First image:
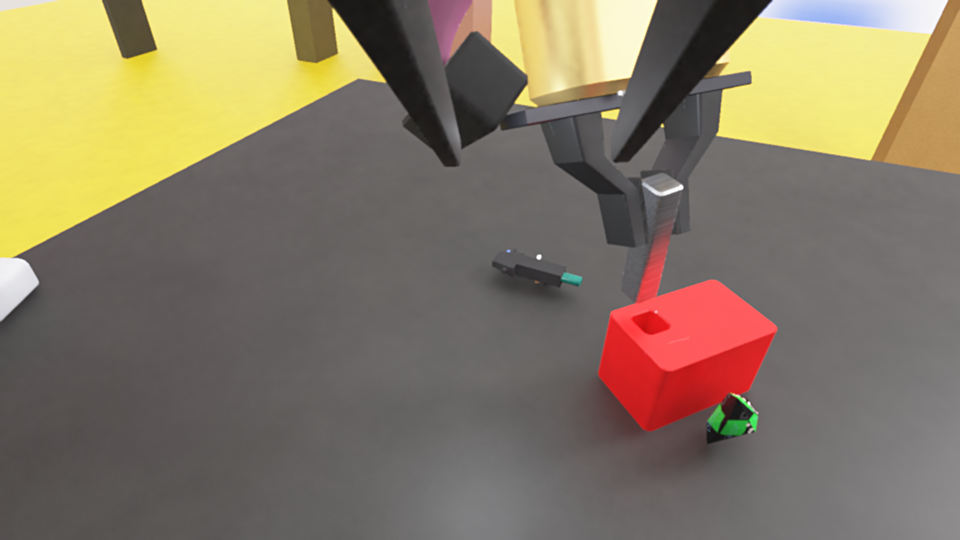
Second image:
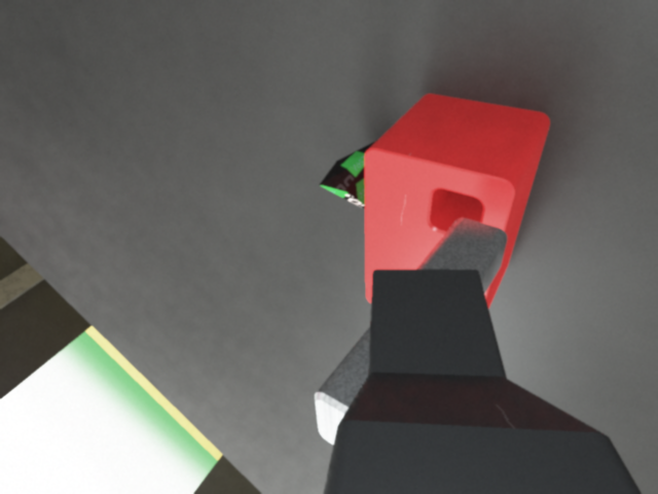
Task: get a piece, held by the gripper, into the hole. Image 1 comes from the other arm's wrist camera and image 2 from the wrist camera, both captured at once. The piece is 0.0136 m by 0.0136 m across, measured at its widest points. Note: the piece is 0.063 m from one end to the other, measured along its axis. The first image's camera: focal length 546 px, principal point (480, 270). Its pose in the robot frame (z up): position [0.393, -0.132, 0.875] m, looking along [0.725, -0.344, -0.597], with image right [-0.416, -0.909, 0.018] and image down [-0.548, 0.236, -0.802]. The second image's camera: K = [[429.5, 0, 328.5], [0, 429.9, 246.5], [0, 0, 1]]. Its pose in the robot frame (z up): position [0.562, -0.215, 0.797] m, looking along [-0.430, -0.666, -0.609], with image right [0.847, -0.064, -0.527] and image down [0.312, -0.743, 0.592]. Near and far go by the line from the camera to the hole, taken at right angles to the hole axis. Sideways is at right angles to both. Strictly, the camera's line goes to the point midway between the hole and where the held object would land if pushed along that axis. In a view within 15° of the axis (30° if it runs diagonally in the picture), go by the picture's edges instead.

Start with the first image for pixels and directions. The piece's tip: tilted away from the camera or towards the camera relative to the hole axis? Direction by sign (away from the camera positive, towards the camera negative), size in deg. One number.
+5

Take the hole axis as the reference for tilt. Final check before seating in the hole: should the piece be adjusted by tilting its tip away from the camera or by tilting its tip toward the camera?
It should be adjusted by tilting its tip 5° toward the camera.

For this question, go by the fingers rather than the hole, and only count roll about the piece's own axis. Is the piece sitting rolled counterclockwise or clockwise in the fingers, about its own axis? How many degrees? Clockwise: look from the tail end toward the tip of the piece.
0 degrees

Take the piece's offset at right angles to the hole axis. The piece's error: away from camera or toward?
Away from the camera.

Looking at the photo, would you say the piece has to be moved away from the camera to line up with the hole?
No

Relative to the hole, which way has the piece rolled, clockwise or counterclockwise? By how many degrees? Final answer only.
counterclockwise, 2 degrees

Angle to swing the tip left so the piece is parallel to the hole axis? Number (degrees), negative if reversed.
+1

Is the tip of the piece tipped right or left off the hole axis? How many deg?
right, 1 degree
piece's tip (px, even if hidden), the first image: (638, 292)
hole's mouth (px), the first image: (650, 321)
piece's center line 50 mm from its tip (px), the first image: (656, 207)
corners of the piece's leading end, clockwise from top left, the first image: (620, 289), (640, 281), (656, 296), (636, 304)
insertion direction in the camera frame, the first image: [-0.02, 0.80, 0.60]
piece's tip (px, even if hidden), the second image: (478, 243)
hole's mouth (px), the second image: (454, 215)
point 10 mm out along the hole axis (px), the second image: (441, 235)
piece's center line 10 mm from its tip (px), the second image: (464, 263)
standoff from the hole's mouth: 11 mm
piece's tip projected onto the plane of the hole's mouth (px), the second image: (491, 219)
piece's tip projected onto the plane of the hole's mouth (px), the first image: (634, 310)
